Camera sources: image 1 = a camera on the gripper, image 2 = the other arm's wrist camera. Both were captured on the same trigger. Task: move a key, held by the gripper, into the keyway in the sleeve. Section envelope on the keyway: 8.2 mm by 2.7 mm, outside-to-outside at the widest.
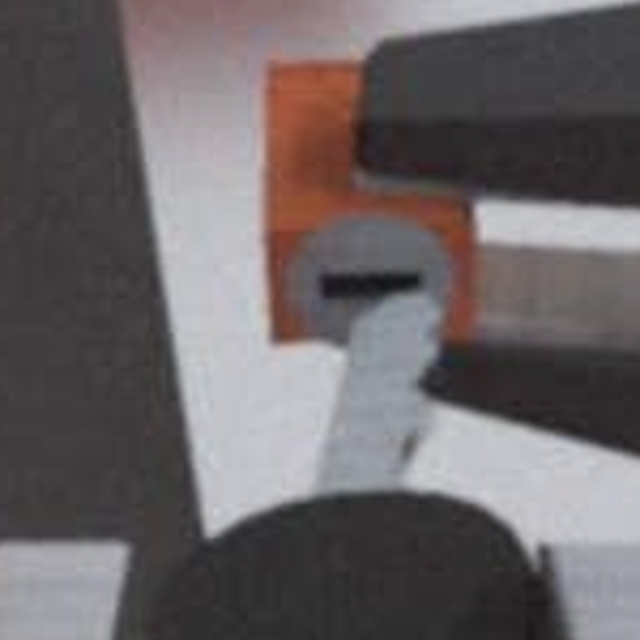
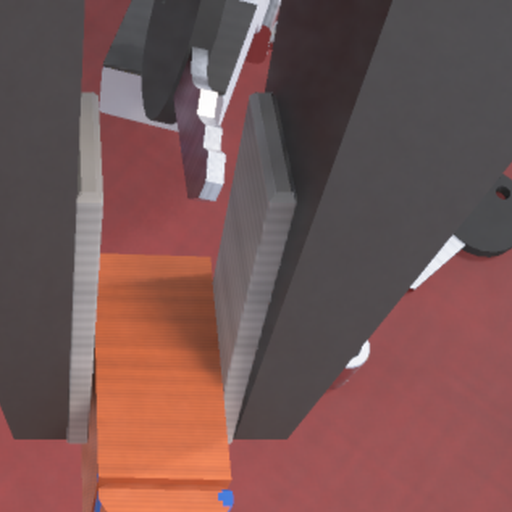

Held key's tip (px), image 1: [413, 303]
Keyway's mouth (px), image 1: [370, 285]
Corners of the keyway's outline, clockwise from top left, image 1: [318, 273], [422, 269], [423, 297], [319, 301]
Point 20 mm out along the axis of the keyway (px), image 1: [377, 448]
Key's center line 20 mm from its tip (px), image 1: [372, 484]
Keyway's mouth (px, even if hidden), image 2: [140, 307]
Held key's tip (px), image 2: [210, 191]
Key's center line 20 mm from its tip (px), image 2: [193, 83]
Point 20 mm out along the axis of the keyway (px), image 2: [133, 159]
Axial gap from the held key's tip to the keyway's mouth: 13.0 mm
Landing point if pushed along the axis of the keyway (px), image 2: [220, 292]
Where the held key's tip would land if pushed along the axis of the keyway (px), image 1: [406, 202]

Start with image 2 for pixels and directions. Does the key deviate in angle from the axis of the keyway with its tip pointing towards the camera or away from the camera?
Towards

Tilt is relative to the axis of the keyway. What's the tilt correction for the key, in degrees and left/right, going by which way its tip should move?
2° left

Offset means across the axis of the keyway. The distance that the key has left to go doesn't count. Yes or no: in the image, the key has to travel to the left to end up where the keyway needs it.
Yes

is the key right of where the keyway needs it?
yes

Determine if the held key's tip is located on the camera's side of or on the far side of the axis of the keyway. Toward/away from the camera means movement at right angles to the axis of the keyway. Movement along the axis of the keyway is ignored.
Camera's side

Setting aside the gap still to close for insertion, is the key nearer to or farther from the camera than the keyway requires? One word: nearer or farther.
nearer

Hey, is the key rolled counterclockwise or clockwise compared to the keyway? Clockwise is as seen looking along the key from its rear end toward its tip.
Counterclockwise

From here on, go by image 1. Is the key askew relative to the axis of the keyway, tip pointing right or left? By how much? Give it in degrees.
10 degrees right

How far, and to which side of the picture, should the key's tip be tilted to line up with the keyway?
10° to the left
